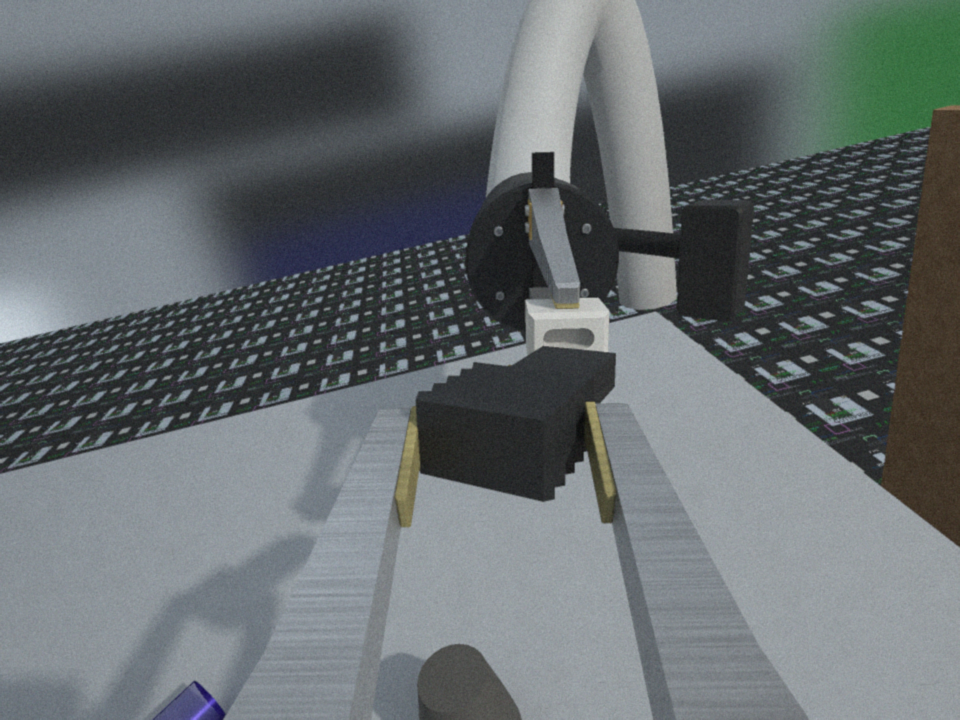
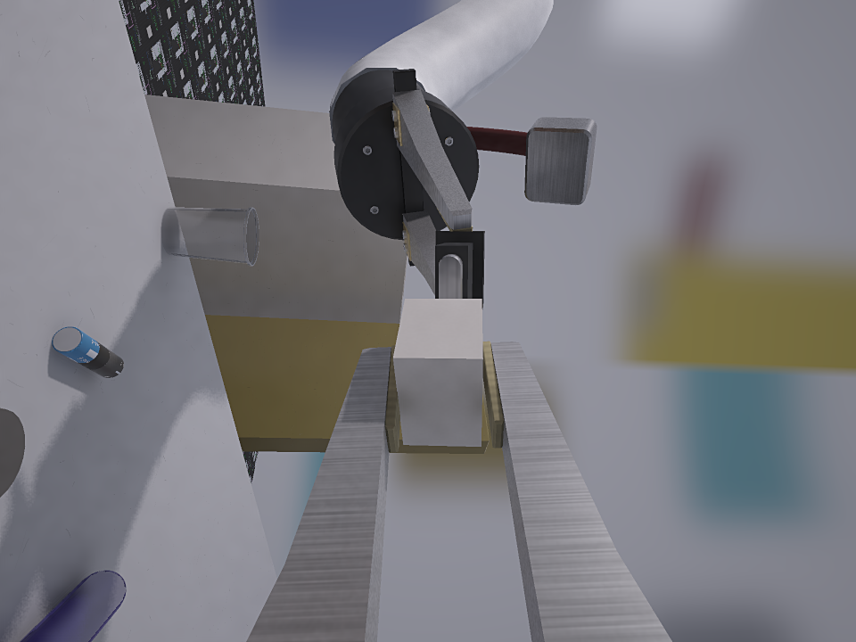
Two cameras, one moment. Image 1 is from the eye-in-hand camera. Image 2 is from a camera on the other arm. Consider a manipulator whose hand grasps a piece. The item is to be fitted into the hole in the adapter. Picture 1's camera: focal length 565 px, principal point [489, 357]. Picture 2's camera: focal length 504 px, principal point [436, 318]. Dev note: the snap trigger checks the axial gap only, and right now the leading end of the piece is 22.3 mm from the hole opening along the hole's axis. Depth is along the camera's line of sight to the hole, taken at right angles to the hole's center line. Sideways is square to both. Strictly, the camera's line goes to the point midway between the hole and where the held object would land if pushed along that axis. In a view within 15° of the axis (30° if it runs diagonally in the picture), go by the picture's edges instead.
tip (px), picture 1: [585, 359]
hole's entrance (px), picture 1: [568, 338]
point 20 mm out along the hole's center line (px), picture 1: [577, 357]
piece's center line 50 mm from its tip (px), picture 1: [514, 418]
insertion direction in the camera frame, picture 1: [0.01, -0.30, 0.95]
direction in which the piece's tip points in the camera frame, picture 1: [0.45, -0.25, 0.86]
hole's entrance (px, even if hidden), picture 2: [446, 338]
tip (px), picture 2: [449, 284]
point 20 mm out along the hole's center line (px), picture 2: [449, 294]
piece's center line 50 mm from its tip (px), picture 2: [460, 270]
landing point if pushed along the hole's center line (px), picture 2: [445, 332]
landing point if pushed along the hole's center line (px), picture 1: [575, 339]
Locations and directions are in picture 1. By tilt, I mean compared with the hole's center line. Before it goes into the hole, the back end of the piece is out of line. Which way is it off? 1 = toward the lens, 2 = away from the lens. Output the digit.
1
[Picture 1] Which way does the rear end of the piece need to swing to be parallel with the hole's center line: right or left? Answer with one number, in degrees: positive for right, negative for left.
23
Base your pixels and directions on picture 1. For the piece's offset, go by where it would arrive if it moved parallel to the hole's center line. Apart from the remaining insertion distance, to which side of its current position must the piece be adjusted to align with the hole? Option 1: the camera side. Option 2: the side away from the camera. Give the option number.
1
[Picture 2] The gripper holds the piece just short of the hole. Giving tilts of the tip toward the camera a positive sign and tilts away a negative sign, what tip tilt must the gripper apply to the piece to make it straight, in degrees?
-26°
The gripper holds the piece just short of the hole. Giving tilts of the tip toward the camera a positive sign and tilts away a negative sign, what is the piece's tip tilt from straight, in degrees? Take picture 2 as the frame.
+26°
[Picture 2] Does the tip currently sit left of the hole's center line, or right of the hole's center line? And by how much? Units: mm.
left, 0.3 mm
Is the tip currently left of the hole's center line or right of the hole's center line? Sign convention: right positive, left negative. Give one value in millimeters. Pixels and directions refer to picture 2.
-0.3
